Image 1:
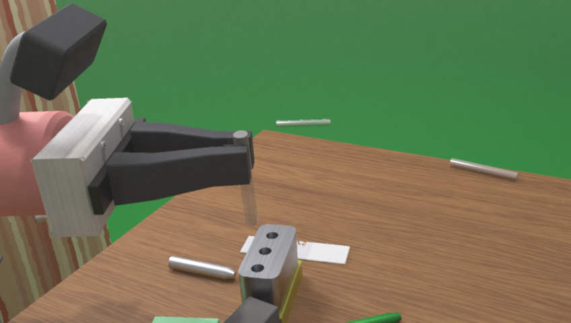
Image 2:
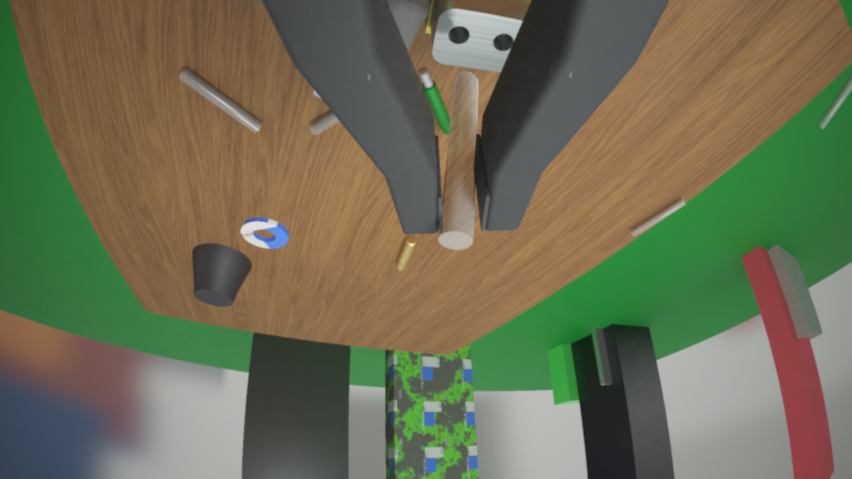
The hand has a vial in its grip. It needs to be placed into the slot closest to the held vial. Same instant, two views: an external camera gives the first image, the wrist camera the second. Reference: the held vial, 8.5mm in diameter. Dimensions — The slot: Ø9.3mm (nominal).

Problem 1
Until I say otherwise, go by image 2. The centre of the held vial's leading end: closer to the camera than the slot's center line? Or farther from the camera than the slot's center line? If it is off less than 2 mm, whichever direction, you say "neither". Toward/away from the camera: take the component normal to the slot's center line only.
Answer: neither
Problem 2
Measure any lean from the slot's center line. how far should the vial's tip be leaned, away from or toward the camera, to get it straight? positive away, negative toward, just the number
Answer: -2°
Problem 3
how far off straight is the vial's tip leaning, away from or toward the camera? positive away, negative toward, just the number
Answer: +2°
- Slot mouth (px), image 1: (257, 268)
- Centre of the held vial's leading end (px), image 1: (252, 222)
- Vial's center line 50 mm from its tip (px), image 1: (243, 159)
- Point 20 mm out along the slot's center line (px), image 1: (255, 243)
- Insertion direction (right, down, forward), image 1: [0.06, 0.89, 0.44]
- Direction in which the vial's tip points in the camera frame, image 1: [0.07, 0.83, 0.56]
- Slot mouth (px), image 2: (458, 35)
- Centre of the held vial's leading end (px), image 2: (466, 80)
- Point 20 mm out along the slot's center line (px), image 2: (463, 58)
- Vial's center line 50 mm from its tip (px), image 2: (459, 185)
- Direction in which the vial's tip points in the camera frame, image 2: [0.09, -0.86, 0.51]
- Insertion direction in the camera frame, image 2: [-0.04, -0.86, 0.51]
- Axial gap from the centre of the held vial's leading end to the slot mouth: 36.8 mm
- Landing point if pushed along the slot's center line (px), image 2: (457, 33)
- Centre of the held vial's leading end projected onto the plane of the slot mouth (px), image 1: (256, 268)
